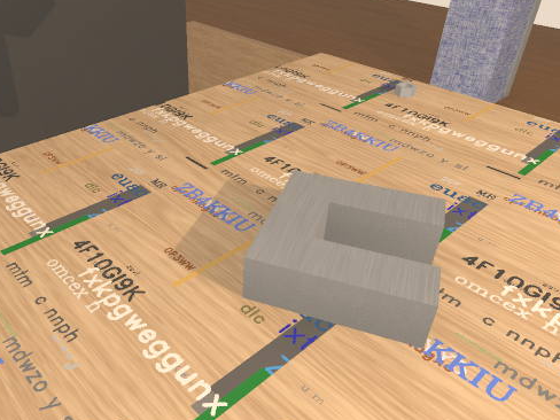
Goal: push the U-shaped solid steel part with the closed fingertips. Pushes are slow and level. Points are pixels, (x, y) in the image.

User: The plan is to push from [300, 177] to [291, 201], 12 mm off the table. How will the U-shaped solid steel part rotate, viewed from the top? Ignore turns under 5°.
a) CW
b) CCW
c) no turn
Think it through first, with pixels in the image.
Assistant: In the image, it goes mostly down.
The center of mass is at [339, 244].
The push's line passes left of the center of mass.
Pushing down, left of the center of mass, turns it counterclockwise.
Answer: b
